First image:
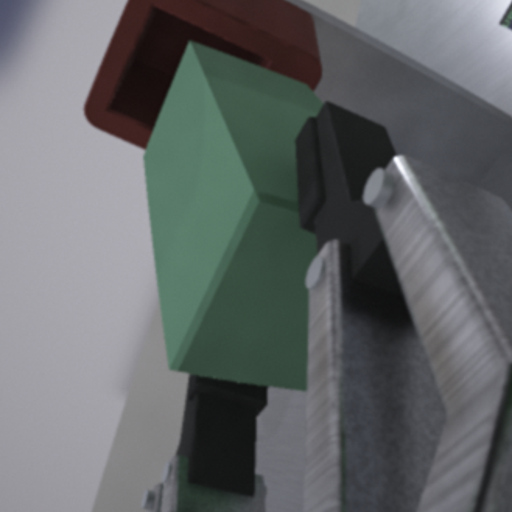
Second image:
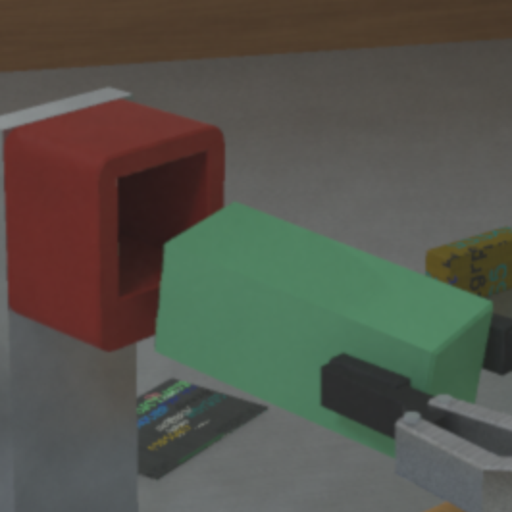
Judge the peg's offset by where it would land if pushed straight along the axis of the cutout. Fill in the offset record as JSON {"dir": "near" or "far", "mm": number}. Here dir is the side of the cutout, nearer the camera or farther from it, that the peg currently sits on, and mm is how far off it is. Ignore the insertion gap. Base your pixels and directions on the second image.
{"dir": "far", "mm": 8.1}
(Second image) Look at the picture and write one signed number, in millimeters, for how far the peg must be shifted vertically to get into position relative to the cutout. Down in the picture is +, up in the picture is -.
-13.1 mm
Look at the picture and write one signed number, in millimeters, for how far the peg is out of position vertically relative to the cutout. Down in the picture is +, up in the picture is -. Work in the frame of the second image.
+13.1 mm
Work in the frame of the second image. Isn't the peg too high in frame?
No
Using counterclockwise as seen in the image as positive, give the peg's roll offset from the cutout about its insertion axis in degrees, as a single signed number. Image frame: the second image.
2.3
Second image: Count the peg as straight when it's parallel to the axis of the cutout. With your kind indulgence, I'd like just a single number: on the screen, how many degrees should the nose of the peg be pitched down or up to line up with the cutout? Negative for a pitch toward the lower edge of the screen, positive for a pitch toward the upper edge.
-2.4°
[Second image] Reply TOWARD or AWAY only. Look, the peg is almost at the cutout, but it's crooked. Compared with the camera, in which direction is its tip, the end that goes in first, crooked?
TOWARD
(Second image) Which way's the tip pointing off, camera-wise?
Toward the camera.
